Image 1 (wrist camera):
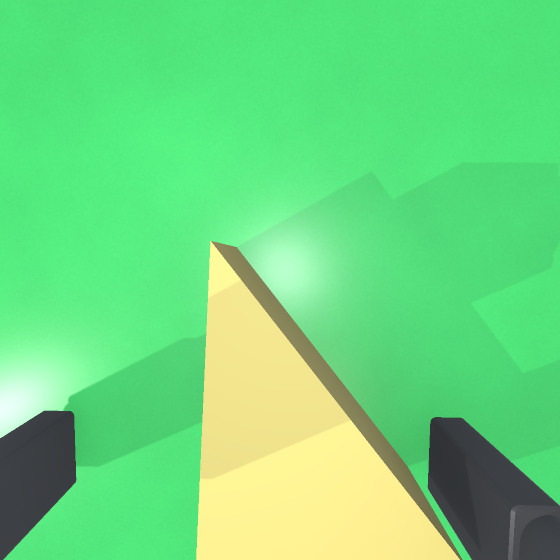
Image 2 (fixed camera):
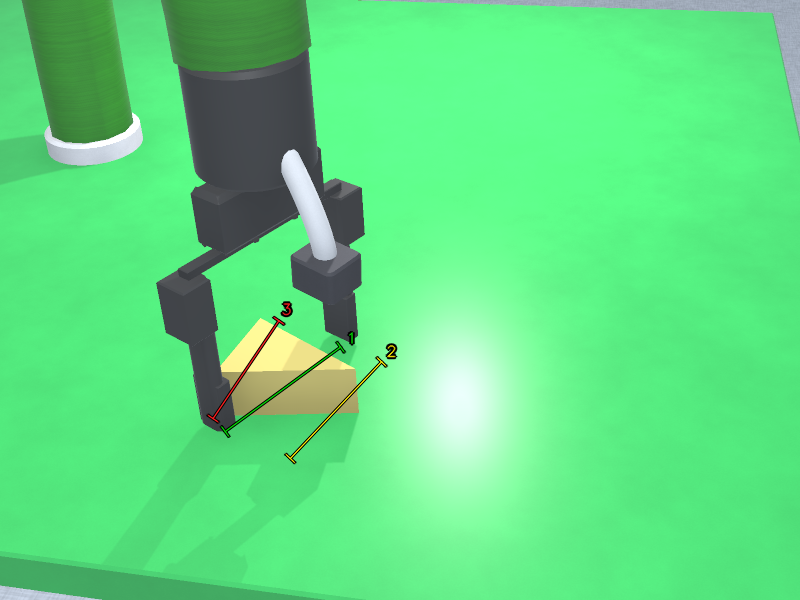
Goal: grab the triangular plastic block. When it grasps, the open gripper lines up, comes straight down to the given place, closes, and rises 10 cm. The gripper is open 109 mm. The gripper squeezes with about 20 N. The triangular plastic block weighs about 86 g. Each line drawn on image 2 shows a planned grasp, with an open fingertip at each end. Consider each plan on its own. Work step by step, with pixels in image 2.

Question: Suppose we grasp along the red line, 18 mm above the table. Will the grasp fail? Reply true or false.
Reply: Open fingertips: (213, 418) and (278, 320)
Way in: clear.
The fingers overlap it by 18 mm from their tips.
Width at the pads: 62 mm
Once gripped, the pads press on it head-on.
Weight: about 86 g
Center of mass: (279, 374), 24 mm horizontally from the middle of where it's gripped
The pads can hold that.
Answer: false

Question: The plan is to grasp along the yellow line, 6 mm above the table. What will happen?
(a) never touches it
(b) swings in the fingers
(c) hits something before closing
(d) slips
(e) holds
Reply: Open fingertips: (290, 458) and (381, 361)
Way in: clear.
The fingers overlap it by 30 mm from their tips.
Width at the pads: 15 mm
Once gripped, the pads press on it about 20° from head-on.
Weight: about 86 g
Center of mass: (279, 374), 45 mm horizontally from the middle of where it's gripped
The pads can hold that.
Answer: e
